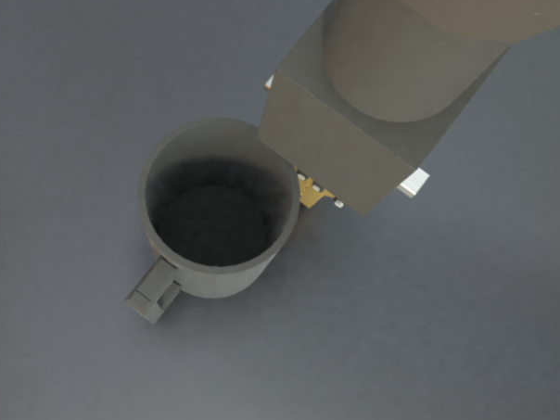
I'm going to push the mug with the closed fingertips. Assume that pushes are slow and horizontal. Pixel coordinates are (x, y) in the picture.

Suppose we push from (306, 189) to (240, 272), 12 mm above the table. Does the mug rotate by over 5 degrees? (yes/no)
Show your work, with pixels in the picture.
In the picture, it goes mostly down.
The center of mass is at (207, 231). Projected to the push's height, it's at (206, 243).
The push's line passes right of the center of mass.
Pushing down, right of the center of mass, turns it clockwise.
Answer: yes
